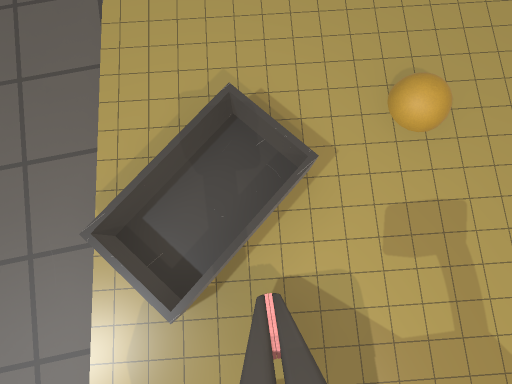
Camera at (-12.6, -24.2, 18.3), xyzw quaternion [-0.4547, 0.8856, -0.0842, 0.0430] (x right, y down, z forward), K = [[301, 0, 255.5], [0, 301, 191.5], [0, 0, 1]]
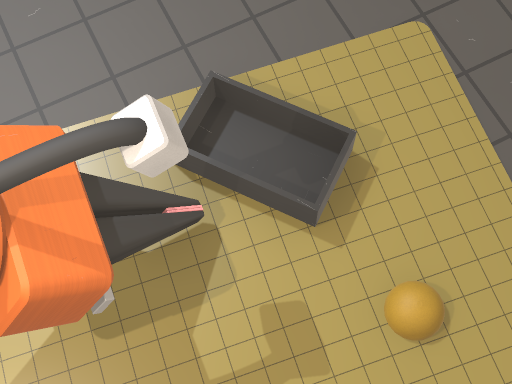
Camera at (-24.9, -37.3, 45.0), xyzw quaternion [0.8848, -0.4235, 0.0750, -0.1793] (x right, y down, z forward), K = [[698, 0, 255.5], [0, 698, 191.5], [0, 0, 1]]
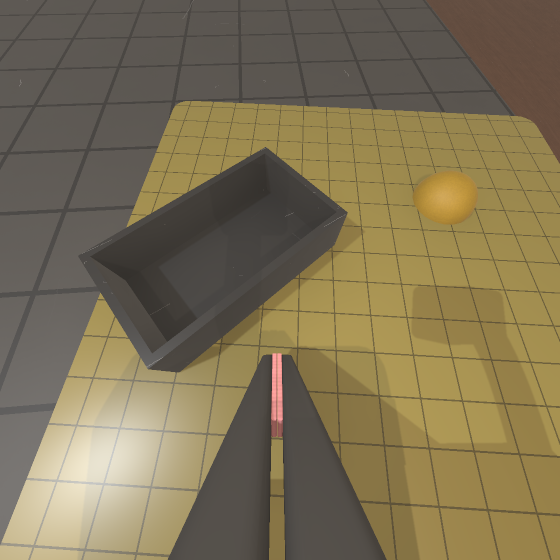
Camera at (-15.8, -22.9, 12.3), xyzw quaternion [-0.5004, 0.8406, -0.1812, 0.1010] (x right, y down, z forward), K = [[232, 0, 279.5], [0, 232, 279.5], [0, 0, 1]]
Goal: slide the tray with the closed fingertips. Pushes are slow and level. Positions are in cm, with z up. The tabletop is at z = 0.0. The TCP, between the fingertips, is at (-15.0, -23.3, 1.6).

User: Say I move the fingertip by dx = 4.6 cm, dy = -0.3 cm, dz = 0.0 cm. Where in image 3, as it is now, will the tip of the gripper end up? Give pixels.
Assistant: (240, 273)

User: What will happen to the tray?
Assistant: It slides along with almost no turn.

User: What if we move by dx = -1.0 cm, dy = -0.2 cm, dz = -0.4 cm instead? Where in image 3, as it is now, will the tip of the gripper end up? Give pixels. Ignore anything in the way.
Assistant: (293, 381)

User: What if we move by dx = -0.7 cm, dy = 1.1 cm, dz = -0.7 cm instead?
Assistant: (263, 388)

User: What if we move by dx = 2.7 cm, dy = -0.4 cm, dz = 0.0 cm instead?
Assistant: (257, 304)

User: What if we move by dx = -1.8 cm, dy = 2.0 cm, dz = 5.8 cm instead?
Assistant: (219, 496)

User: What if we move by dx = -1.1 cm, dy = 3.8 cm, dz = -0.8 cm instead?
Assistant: (209, 433)

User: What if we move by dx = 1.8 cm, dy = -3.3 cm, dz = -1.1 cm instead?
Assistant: (315, 301)

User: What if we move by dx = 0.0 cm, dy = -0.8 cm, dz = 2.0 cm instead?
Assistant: (296, 344)
